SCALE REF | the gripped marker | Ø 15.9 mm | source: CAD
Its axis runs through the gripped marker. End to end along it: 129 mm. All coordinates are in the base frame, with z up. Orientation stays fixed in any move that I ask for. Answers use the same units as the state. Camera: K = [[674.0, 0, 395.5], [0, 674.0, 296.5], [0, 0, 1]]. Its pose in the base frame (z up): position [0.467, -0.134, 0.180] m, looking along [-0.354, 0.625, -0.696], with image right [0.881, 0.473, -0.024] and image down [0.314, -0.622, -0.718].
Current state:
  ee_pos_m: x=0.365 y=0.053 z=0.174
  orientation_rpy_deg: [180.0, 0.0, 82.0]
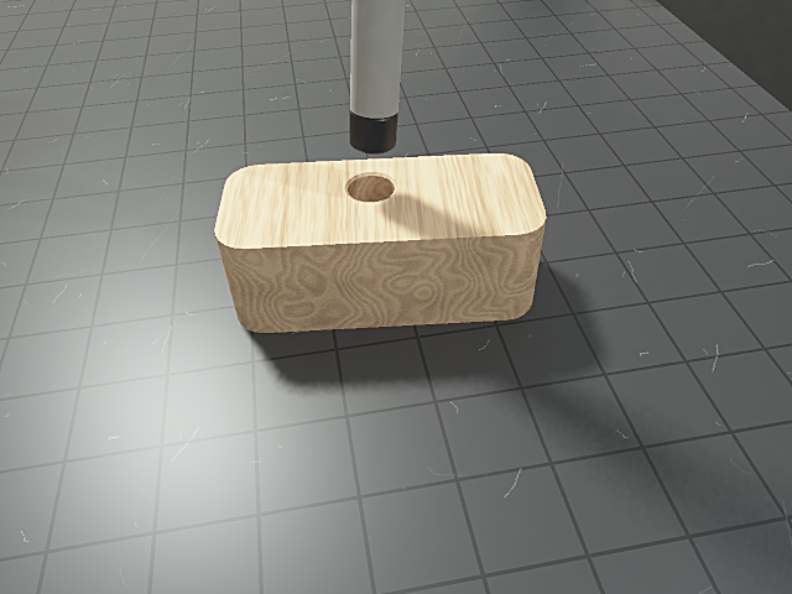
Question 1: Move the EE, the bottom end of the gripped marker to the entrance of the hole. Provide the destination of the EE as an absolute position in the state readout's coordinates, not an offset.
x=0.363 y=0.053 z=0.156
